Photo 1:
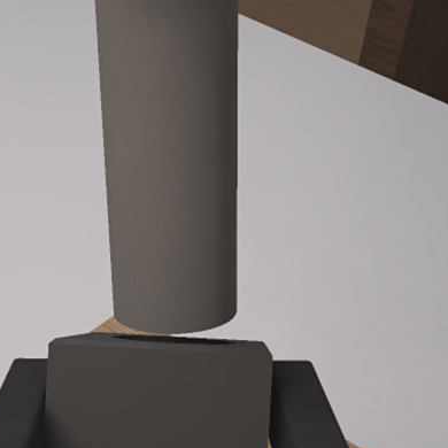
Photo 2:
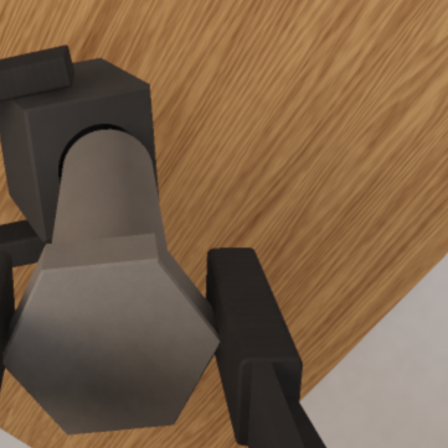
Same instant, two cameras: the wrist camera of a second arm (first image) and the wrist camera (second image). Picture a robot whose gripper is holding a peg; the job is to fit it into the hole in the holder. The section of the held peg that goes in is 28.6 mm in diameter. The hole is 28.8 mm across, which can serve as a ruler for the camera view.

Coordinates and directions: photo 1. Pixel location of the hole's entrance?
(174, 339)
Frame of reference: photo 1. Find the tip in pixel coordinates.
(175, 310)
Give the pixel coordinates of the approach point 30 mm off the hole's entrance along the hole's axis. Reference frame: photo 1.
(180, 211)
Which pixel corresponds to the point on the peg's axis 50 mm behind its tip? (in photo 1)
(169, 86)
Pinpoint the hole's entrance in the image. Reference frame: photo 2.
(100, 166)
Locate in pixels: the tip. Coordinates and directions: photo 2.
(108, 172)
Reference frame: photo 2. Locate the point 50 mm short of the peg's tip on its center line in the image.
(109, 238)
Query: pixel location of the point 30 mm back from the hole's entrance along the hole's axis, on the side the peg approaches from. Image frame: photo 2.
(136, 198)
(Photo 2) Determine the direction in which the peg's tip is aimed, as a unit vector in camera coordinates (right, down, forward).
[-0.01, -0.36, 0.93]
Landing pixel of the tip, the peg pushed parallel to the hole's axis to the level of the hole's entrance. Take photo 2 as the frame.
(100, 166)
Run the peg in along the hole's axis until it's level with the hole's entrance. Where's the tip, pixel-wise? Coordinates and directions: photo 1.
(173, 339)
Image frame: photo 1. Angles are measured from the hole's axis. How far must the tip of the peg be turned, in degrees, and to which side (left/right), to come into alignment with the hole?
4 degrees, left
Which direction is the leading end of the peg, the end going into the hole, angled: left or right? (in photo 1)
right
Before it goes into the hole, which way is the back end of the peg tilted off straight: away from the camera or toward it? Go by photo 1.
The back end is tilted 20° toward the camera.
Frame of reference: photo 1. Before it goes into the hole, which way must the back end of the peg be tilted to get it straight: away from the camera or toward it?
The back end must be tilted 20° away from the camera.
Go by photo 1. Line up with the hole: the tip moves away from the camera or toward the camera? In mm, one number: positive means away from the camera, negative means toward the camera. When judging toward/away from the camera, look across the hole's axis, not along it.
0
